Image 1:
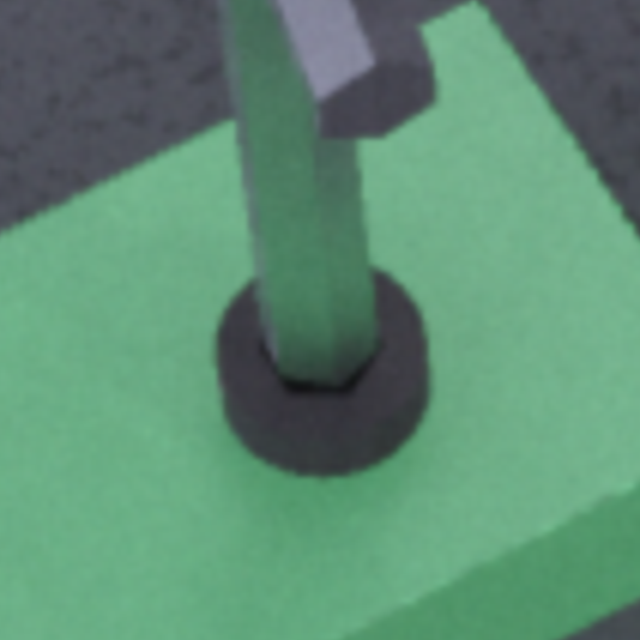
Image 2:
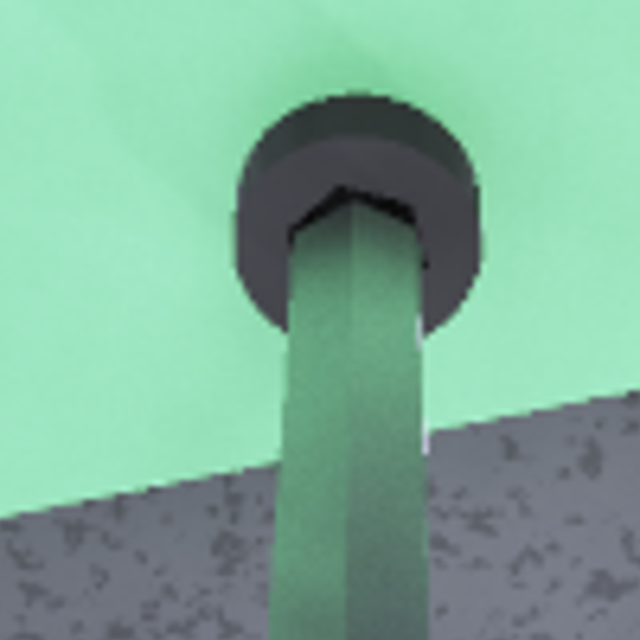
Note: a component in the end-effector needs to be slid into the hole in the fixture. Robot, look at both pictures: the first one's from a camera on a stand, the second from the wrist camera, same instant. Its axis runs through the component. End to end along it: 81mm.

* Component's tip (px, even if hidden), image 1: [320, 340]
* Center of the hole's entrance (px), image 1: [321, 346]
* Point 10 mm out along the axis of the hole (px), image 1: [313, 283]
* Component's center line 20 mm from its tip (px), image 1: [305, 211]
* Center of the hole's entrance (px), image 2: [357, 248]
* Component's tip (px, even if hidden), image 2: [357, 257]
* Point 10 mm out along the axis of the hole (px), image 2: [356, 327]
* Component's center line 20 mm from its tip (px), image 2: [354, 426]
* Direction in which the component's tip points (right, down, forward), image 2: [-0.01, -0.56, 0.83]
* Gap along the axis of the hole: 1.1 mm
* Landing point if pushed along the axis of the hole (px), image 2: [357, 249]
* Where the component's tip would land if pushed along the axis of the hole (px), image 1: [321, 347]
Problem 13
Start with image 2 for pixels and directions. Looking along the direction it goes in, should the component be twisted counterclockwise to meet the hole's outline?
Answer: Yes.
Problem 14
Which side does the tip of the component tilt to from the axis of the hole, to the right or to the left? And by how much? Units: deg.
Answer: 0°
